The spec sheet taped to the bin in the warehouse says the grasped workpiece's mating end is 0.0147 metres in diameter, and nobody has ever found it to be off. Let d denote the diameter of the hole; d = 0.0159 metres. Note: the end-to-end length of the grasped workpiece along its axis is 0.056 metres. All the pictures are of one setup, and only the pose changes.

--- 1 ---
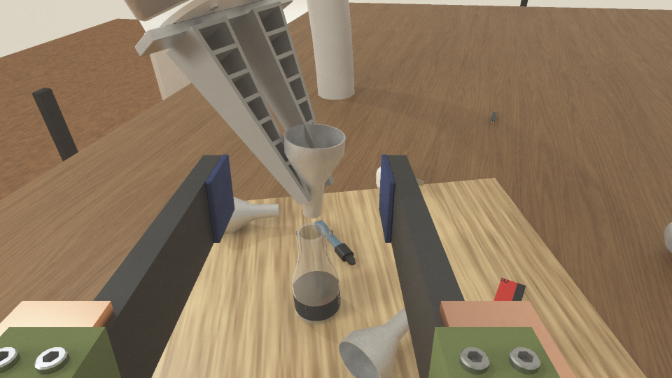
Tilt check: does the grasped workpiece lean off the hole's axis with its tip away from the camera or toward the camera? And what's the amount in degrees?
Toward, 2°
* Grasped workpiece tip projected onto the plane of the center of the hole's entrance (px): (313, 231)
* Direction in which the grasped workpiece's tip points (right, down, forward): [-0.06, 0.85, 0.52]

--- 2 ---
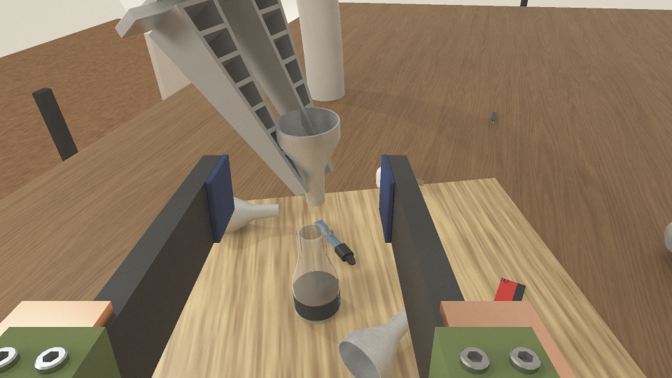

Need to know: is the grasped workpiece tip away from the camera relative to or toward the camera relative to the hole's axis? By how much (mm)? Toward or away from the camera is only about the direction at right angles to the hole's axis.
Toward, 5 mm

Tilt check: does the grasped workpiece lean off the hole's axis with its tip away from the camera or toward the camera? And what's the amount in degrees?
Away, 1°
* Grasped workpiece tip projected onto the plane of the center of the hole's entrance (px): (318, 236)
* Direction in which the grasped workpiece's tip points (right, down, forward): [0.06, 0.81, 0.58]

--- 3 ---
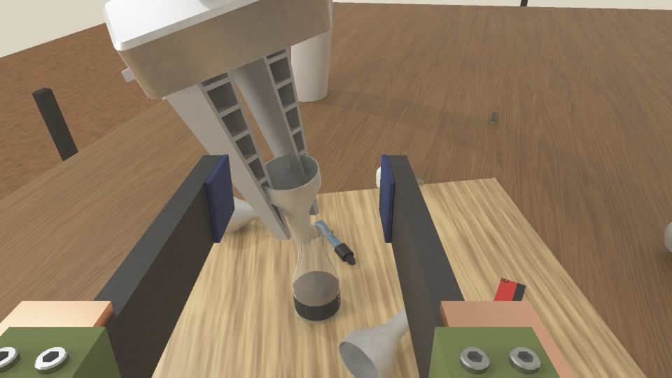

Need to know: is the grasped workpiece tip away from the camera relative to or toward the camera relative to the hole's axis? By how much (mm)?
Toward, 7 mm

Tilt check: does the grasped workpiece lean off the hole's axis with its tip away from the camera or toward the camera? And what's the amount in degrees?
Away, 4°
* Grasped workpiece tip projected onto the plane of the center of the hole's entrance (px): (303, 239)
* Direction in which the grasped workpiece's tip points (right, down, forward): [0.11, 0.78, 0.62]

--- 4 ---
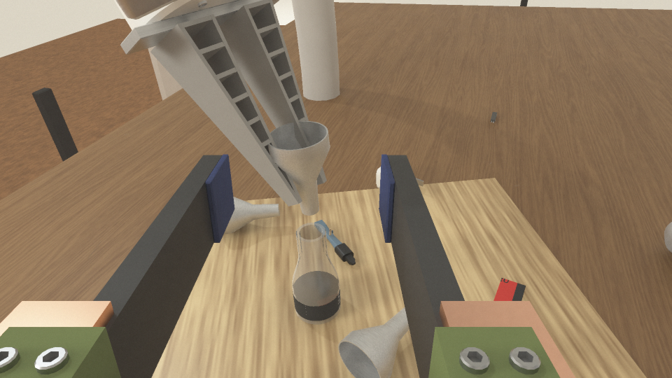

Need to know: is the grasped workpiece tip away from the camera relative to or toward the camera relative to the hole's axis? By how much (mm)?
Away, 1 mm

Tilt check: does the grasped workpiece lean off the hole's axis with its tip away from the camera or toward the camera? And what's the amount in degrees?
0°
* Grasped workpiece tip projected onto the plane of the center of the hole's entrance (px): (312, 230)
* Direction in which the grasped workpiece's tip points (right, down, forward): [0.10, 0.82, 0.56]

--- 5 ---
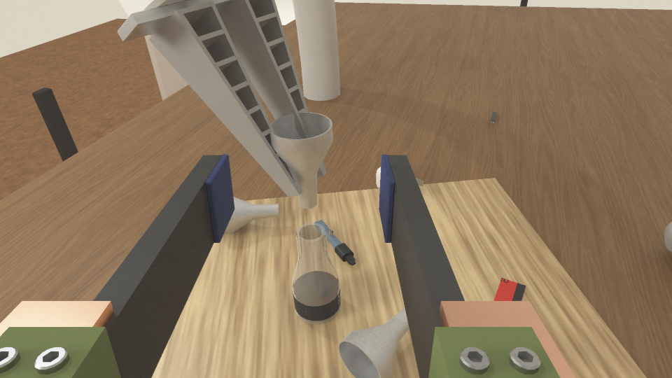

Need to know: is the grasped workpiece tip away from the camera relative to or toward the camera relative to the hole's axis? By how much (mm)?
0 mm

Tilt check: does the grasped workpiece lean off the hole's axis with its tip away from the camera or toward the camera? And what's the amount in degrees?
0°
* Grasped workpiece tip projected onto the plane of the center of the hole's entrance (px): (310, 232)
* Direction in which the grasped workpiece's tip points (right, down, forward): [0.04, 0.83, 0.56]

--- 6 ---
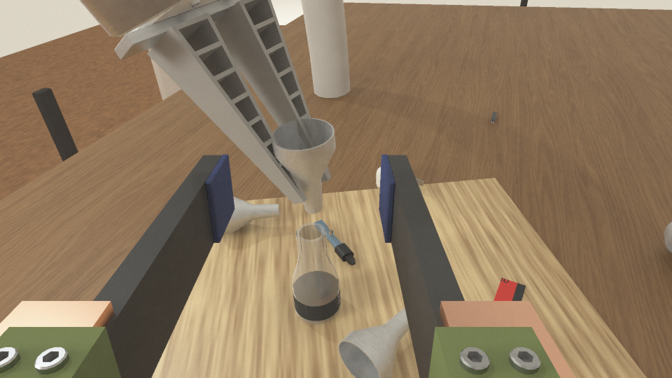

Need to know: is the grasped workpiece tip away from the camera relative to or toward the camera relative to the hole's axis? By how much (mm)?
Toward, 1 mm

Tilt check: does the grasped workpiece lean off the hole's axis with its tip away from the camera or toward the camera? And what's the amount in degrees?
Away, 3°
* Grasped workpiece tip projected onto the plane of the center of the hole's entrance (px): (316, 232)
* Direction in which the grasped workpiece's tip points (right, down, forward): [0.08, 0.79, 0.61]

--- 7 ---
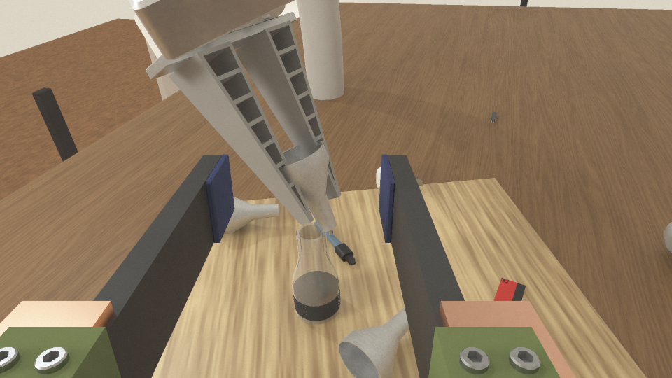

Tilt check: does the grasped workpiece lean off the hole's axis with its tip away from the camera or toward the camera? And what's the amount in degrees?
Toward, 12°
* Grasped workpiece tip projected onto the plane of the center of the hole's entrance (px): (329, 231)
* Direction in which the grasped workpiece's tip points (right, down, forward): [0.36, 0.86, 0.37]

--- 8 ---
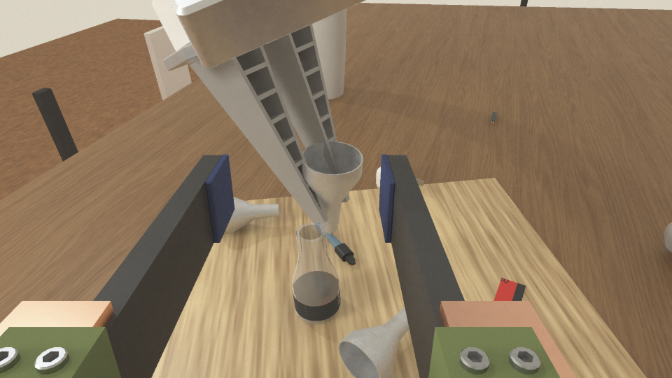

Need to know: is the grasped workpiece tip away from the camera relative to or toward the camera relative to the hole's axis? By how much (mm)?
Toward, 3 mm

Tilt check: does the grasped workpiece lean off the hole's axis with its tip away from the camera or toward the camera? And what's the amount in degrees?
Away, 4°
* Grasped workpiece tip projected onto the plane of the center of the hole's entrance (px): (329, 233)
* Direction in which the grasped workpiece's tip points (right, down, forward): [-0.04, 0.79, 0.61]
